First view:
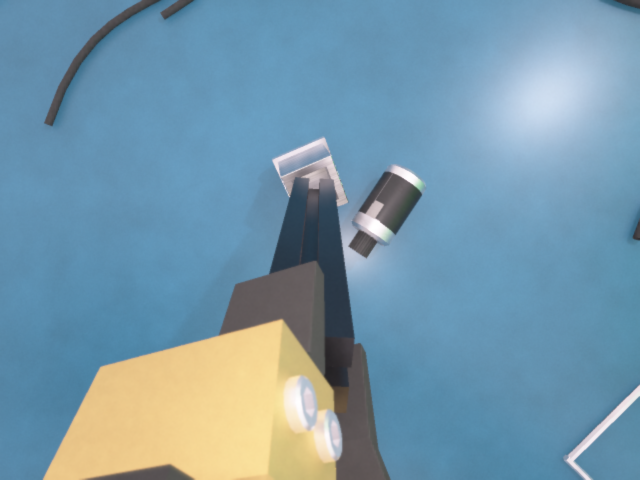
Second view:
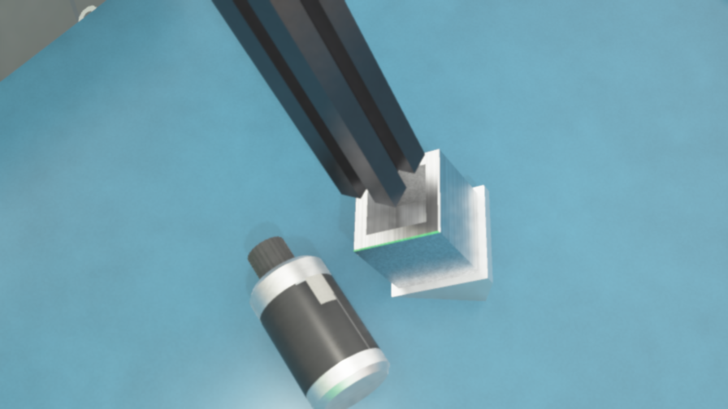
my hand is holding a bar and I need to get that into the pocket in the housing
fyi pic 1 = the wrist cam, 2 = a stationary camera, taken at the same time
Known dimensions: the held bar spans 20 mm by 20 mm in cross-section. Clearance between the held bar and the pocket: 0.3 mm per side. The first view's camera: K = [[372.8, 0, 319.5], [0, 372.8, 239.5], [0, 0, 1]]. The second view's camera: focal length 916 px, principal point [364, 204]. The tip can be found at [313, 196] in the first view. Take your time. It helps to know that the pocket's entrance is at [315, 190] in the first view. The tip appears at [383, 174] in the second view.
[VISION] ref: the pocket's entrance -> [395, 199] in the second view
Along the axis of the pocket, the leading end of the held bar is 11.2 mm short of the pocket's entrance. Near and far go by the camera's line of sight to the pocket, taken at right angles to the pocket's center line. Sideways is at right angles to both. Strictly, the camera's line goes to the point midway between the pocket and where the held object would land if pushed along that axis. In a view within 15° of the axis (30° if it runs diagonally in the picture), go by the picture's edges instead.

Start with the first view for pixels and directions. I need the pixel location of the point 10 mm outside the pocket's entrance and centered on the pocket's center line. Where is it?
[318, 196]

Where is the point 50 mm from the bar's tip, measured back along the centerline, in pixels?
[311, 232]

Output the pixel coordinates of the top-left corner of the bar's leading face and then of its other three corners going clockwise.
[295, 177], [333, 179], [331, 215], [293, 213]

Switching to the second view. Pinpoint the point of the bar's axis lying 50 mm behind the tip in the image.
[315, 61]

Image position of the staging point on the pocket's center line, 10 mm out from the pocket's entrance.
[380, 184]

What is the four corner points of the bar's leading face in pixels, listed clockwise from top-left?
[371, 143], [425, 154], [395, 207], [341, 194]

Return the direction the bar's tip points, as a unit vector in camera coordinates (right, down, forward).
[0.37, 0.57, 0.73]

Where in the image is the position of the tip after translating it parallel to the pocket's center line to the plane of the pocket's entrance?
[400, 191]

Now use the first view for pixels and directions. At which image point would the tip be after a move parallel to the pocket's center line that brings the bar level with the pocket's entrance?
[310, 189]

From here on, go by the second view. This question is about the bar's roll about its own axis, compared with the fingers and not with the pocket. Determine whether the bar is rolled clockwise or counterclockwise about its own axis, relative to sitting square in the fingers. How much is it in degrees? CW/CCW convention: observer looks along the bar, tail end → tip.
clockwise, 26°

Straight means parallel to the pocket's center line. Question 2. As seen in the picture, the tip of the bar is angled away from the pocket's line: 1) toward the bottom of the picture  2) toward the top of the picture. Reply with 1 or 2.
1

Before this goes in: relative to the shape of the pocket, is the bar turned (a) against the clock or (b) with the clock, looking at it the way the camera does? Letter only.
b

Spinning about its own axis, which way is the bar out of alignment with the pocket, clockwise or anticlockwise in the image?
It's out clockwise.

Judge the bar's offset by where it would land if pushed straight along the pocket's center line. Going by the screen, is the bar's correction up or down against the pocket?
The correction is down on the screen.

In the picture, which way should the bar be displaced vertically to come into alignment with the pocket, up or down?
Down

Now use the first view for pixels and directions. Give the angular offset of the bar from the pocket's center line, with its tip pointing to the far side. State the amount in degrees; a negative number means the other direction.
7

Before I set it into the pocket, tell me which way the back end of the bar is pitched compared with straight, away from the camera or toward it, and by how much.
Toward the camera by 7°

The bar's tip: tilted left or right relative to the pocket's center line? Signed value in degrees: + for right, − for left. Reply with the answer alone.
7

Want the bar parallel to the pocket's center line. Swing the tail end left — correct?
no
